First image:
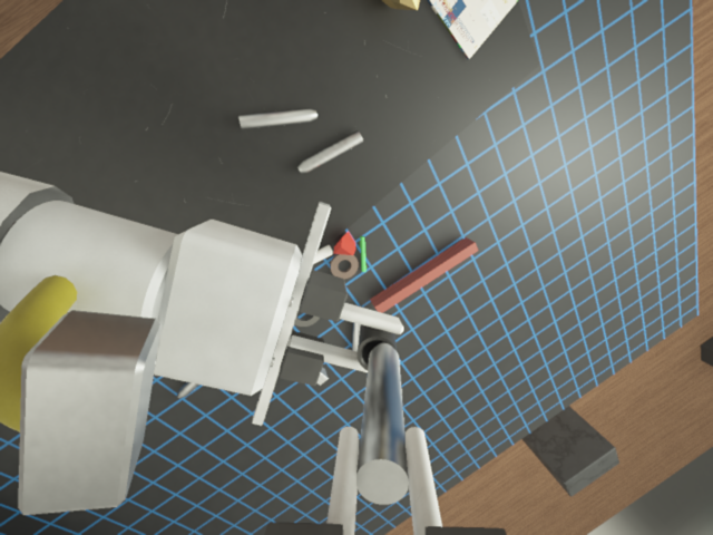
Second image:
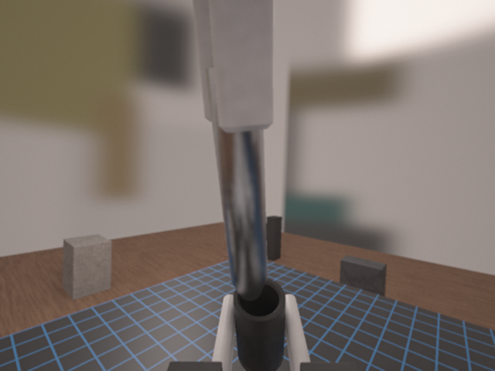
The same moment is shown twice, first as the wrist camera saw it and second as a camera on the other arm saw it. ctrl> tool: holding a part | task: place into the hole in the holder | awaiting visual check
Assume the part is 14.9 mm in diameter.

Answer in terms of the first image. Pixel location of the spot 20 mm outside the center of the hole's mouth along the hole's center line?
(377, 376)

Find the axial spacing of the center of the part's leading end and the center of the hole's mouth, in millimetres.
0 mm

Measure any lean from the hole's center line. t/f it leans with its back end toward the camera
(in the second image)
true

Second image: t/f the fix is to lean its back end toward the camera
false

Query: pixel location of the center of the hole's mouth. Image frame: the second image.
(259, 296)

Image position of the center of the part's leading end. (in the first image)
(384, 351)

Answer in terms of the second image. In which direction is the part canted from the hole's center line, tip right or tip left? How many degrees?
Right, 1 deg

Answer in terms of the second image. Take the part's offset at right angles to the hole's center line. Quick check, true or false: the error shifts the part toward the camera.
False

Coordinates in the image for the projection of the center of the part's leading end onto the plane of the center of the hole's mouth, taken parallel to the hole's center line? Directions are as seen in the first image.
(384, 350)

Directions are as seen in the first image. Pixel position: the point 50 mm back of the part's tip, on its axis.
(383, 409)

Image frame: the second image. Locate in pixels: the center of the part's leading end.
(250, 291)

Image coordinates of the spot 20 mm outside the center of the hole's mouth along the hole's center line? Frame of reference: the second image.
(258, 257)

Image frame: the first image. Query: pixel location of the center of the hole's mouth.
(377, 355)

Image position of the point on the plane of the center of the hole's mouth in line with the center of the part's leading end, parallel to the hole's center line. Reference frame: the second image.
(250, 291)

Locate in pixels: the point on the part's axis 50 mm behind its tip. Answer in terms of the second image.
(242, 181)
